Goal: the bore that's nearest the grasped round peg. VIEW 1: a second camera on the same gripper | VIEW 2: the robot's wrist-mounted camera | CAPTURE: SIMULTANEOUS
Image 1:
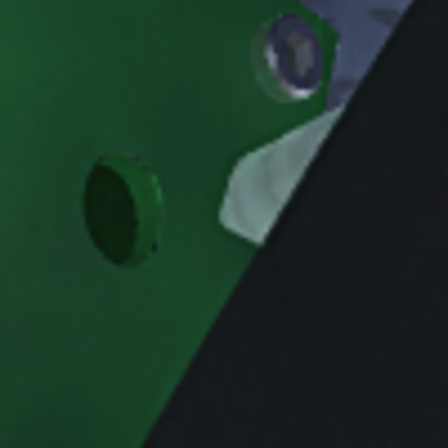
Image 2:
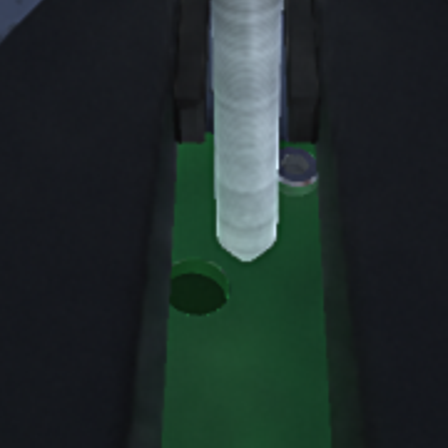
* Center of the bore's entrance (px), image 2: (196, 285)
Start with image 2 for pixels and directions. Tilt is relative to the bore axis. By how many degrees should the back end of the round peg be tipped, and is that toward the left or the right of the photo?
8°, toward the right.
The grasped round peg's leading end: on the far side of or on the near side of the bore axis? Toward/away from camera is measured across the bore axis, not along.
Far side
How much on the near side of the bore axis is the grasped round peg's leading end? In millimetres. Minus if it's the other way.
-1
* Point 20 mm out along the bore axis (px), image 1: (376, 118)
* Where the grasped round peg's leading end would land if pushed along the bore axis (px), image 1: (172, 236)
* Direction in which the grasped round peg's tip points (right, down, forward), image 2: [-0.01, 0.80, 0.60]
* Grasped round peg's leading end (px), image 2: (246, 255)
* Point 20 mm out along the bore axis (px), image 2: (223, 138)
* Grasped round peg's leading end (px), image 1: (230, 216)
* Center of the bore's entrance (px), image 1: (124, 208)
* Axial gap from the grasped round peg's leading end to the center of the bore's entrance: 5 mm
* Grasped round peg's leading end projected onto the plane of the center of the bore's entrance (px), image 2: (239, 288)
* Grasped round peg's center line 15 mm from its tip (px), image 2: (246, 141)
